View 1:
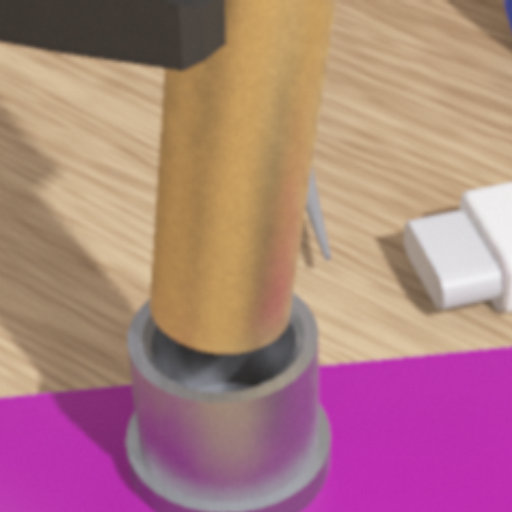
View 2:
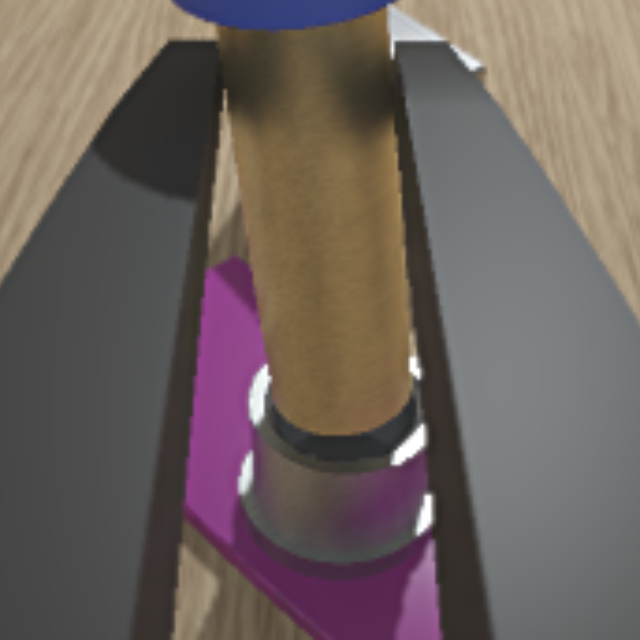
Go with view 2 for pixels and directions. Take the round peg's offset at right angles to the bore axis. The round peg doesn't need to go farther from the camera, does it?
Yes, it does.
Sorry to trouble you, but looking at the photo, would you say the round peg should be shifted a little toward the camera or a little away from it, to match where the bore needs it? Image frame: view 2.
away
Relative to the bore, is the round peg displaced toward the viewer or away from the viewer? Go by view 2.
Toward the viewer
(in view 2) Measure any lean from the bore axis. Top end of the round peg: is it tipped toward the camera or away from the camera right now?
away
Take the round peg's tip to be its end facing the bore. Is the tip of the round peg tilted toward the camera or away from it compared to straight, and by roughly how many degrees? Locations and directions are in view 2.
Toward the camera, 4°
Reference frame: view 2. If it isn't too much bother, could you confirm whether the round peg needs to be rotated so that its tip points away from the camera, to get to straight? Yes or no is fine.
Yes
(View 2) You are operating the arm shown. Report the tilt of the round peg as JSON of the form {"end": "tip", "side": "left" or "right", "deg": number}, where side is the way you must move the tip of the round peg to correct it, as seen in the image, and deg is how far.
{"end": "tip", "side": "left", "deg": 6}
